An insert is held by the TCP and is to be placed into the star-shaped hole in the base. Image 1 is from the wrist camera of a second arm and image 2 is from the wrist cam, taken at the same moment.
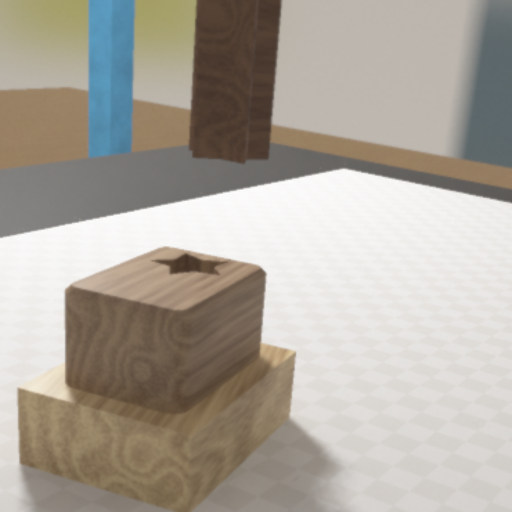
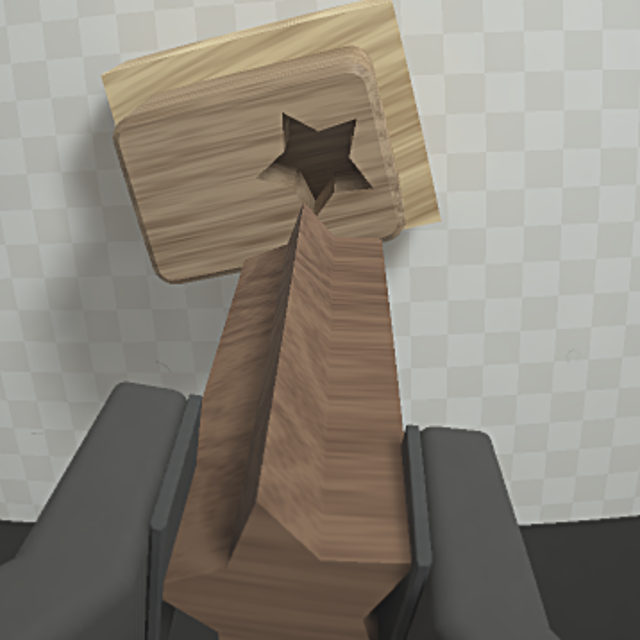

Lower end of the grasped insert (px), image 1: [225, 156]

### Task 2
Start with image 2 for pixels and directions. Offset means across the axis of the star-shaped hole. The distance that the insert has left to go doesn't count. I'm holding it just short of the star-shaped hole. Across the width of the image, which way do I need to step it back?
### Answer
To the left.
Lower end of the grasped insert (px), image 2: [316, 270]
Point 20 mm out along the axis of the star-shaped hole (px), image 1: [194, 202]
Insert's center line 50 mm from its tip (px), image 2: [303, 416]
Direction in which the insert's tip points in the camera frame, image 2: [0.08, -0.30, 0.95]
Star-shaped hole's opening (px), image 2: [315, 164]
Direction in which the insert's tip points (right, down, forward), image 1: [-0.10, 0.93, 0.36]
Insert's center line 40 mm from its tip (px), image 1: [235, 12]
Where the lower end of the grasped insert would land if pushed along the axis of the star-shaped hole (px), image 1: [218, 271]
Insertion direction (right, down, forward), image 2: [0.10, -0.31, 0.94]

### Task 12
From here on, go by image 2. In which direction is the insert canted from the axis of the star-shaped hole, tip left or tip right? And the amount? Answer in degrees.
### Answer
Left, 1°

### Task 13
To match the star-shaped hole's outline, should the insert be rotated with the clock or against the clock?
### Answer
against

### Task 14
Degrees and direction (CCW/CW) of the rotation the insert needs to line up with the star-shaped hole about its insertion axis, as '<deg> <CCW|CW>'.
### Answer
22 CCW
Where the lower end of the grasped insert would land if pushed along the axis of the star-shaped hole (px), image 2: [325, 208]

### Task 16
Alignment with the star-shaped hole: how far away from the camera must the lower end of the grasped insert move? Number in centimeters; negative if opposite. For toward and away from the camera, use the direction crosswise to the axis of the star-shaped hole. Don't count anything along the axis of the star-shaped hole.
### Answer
-0.94
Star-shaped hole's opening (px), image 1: [191, 264]

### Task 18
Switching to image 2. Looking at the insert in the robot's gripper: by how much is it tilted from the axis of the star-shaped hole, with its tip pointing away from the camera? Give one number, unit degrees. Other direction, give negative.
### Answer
+1

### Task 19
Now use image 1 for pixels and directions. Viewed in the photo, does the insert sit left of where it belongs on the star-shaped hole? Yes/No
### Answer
No

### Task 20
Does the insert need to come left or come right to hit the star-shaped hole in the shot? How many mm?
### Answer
Left, 8.7 mm
